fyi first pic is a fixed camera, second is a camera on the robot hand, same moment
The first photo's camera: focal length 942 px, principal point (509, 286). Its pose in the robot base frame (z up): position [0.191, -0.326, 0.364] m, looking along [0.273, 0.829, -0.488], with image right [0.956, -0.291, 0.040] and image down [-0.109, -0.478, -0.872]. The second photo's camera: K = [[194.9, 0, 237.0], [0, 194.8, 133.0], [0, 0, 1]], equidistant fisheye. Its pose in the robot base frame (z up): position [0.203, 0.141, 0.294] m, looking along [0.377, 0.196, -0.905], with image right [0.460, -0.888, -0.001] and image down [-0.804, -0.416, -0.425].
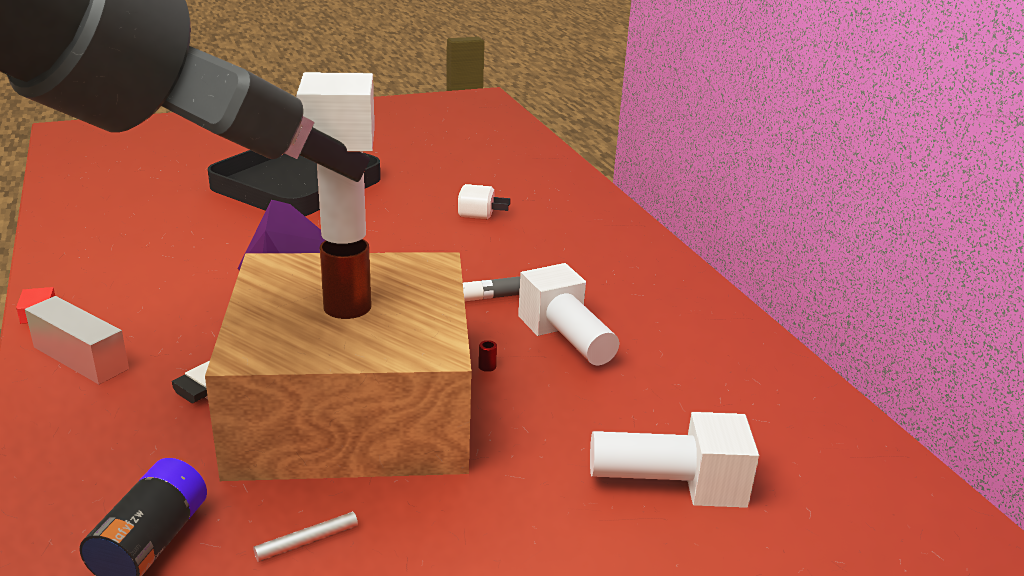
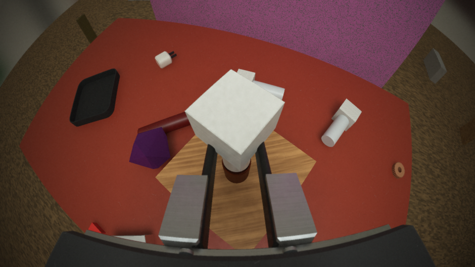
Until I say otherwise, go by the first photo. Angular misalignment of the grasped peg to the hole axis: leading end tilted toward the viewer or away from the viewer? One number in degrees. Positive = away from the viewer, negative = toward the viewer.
0
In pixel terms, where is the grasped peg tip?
(343, 233)
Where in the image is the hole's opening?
(344, 246)
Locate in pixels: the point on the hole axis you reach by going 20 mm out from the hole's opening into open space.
(342, 214)
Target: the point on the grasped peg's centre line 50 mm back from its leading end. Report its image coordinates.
(339, 151)
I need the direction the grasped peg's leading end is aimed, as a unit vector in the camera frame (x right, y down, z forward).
[-0.04, 0.87, 0.49]
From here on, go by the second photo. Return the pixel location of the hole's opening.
(236, 161)
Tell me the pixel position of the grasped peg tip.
(236, 158)
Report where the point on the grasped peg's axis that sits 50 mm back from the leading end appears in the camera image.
(235, 136)
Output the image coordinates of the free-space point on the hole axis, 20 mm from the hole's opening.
(236, 154)
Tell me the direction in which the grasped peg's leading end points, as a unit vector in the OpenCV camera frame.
[0.00, 0.42, 0.91]
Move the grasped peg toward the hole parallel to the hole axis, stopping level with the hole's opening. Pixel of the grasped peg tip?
(236, 161)
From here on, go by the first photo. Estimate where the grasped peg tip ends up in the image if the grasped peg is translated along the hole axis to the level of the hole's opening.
(344, 246)
